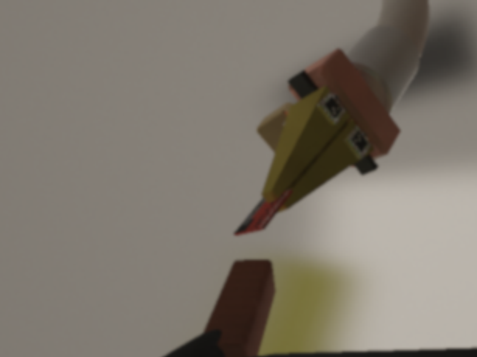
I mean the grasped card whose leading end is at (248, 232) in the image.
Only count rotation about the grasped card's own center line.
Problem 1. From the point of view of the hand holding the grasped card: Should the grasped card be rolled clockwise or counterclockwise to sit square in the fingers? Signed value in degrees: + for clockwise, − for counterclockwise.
6
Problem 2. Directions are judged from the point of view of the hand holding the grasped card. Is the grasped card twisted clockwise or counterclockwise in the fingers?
counterclockwise
